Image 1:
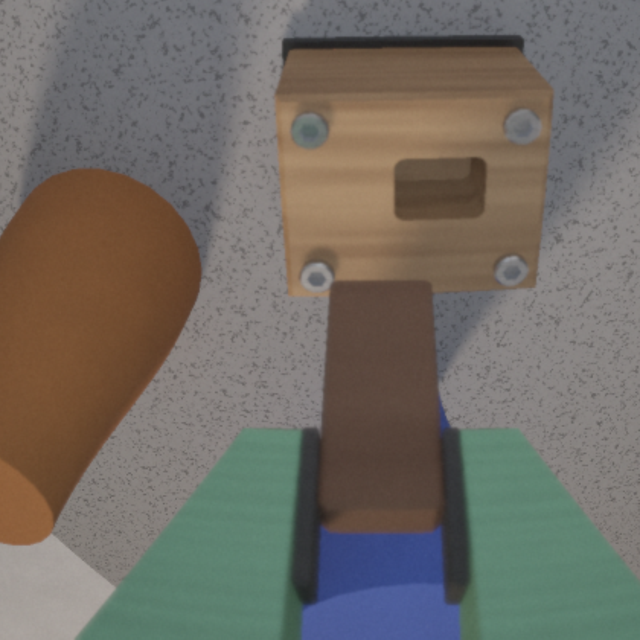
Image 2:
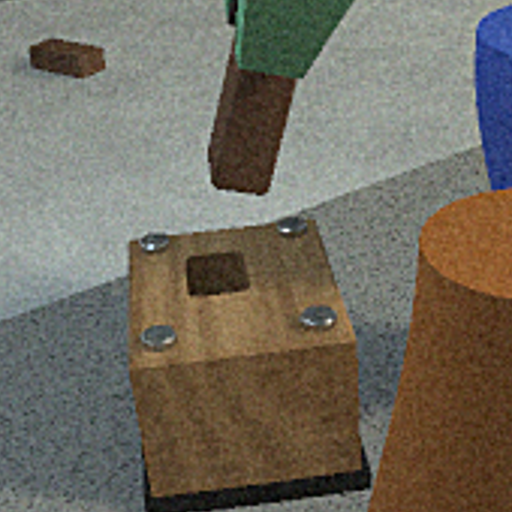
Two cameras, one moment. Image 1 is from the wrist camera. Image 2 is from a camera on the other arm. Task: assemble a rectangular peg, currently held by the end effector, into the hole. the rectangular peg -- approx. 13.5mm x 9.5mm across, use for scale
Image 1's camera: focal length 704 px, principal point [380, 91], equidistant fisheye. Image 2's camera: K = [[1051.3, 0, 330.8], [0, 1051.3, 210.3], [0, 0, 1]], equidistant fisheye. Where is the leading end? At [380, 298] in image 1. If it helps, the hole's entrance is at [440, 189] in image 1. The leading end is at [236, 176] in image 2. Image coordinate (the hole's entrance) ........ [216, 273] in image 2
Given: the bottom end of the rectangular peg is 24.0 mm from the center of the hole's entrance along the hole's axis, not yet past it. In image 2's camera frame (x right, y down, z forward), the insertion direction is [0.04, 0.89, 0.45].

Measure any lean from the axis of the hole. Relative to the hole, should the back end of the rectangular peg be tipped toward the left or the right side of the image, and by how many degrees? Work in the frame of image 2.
Toward the left side, 17 degrees

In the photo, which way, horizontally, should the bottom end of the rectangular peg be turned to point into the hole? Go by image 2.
Right

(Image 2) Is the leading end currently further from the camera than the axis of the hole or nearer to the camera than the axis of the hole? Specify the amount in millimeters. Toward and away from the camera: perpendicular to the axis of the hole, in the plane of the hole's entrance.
10.6 mm nearer

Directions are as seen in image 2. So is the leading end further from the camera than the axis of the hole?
no
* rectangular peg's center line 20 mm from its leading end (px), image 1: [380, 426]
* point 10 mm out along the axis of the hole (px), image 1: [447, 217]
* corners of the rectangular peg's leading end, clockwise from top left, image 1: [337, 280], [424, 280], [422, 314], [339, 314]
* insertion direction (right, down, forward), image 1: [-0.04, -0.30, 0.95]
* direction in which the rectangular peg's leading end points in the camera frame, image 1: [0.00, -0.57, 0.82]
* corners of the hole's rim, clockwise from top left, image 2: [184, 257], [242, 250], [250, 290], [188, 298]
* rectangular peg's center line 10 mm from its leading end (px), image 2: [249, 121]
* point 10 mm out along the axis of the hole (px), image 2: [211, 225]
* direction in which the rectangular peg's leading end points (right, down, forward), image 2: [-0.25, 0.87, 0.43]
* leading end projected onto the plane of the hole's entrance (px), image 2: [247, 299]
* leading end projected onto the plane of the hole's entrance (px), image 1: [375, 216]

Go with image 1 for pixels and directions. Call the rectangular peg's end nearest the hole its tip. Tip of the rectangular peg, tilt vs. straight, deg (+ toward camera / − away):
16°

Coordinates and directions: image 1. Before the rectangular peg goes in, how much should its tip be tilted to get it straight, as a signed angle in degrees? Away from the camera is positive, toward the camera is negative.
+16°
